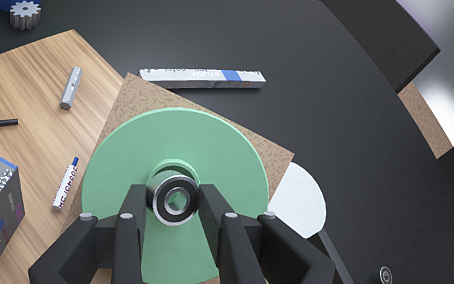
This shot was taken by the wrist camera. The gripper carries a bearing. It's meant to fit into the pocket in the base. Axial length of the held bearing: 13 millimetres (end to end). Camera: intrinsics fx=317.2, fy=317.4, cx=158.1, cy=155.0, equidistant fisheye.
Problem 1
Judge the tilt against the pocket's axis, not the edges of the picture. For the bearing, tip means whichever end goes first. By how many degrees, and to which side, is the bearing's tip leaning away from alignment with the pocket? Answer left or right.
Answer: 21 degrees, left

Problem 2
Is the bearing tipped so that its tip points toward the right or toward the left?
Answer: Its tip points toward the left.

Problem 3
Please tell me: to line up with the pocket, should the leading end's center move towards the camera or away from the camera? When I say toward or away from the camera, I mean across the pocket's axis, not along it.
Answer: away

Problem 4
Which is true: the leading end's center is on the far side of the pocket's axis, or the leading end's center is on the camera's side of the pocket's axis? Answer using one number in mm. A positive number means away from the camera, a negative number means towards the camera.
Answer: -1.6

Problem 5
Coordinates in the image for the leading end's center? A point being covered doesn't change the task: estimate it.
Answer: (168, 194)

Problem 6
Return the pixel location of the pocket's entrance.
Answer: (173, 188)

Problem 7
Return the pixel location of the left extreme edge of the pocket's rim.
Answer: (149, 191)

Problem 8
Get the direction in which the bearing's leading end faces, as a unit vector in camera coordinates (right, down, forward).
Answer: [-0.36, -0.16, 0.92]

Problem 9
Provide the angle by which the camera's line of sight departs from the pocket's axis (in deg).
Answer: 17°

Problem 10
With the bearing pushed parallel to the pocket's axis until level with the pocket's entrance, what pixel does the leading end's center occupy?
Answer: (167, 186)

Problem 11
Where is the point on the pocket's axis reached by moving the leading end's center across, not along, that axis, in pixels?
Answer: (174, 196)
